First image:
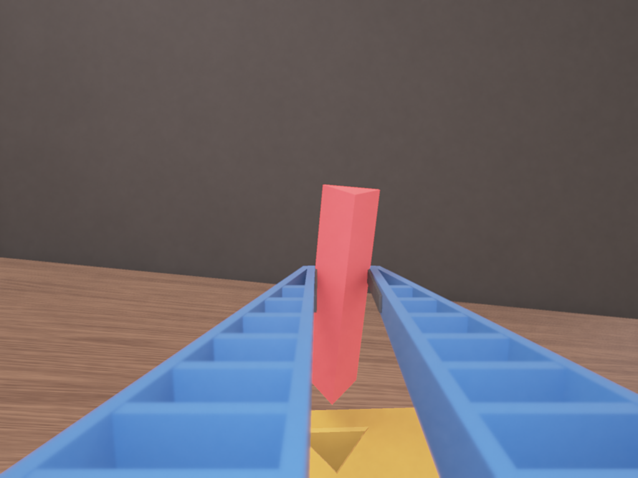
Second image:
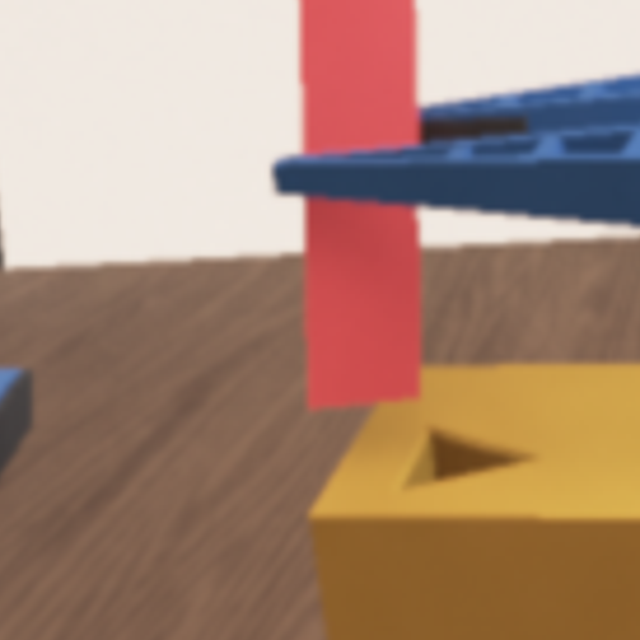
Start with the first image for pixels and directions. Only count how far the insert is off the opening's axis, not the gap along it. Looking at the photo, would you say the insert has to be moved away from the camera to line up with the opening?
No

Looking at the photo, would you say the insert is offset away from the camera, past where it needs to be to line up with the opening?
Yes

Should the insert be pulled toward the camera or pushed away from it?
pulled

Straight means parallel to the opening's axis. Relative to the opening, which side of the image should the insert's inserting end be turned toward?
Right

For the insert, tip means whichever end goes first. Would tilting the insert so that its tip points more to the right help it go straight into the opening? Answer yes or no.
yes

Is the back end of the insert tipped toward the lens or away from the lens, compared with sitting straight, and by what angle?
Toward the lens, 4°

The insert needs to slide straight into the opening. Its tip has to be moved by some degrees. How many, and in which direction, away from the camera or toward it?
4 degrees, toward the camera.

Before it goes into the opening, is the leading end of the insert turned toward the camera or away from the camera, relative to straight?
away

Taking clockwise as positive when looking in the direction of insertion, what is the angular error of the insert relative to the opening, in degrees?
3°

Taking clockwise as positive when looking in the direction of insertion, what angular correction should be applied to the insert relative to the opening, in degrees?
-3°

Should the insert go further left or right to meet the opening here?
right

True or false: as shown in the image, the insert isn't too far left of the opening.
False

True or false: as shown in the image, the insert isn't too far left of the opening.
False
